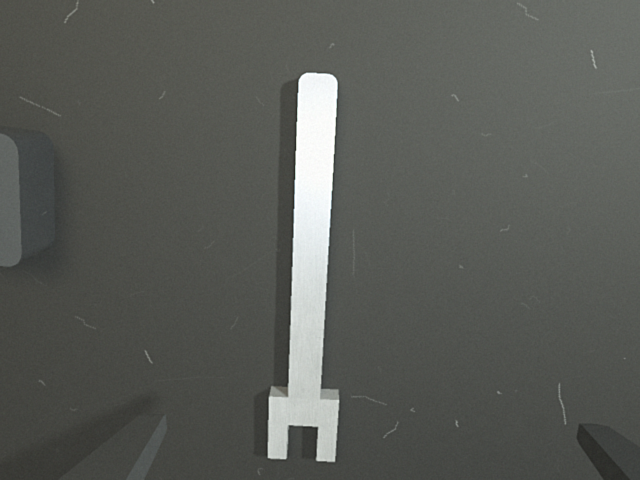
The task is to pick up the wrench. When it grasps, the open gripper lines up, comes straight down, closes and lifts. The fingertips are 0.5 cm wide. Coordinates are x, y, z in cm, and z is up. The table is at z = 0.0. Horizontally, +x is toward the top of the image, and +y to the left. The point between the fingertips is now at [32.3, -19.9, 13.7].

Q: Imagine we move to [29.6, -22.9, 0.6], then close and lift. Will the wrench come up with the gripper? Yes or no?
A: No

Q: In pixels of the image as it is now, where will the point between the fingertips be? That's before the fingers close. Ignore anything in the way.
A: [407, 303]

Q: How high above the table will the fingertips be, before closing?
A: 0.6 cm

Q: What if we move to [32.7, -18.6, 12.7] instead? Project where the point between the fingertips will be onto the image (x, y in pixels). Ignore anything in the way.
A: [314, 382]

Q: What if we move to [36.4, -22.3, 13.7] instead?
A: [507, 237]

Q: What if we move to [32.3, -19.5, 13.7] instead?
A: [353, 425]
